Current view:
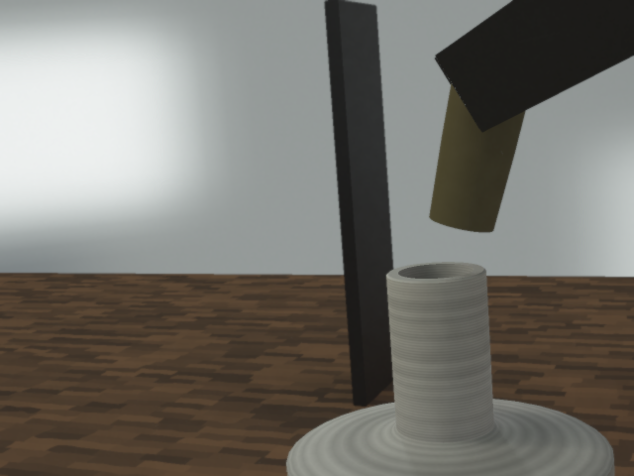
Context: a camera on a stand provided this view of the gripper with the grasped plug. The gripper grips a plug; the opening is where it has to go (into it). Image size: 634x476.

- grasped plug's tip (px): (461, 223)
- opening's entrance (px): (435, 271)
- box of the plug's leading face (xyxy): [429, 214, 493, 232]
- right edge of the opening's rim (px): (473, 269)
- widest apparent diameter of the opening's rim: 75 px
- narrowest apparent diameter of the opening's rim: 14 px
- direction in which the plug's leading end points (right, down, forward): [-0.17, 0.96, 0.22]
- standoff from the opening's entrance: 10.0 mm
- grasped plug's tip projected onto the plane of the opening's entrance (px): (463, 271)
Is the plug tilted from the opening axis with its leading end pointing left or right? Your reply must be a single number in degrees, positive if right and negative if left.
-15
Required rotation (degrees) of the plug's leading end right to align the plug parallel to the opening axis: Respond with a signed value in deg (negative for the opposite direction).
15
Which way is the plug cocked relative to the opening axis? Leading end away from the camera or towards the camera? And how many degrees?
away, 3 deg
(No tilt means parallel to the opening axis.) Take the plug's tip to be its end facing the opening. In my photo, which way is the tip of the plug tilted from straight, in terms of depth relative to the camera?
Away from the camera
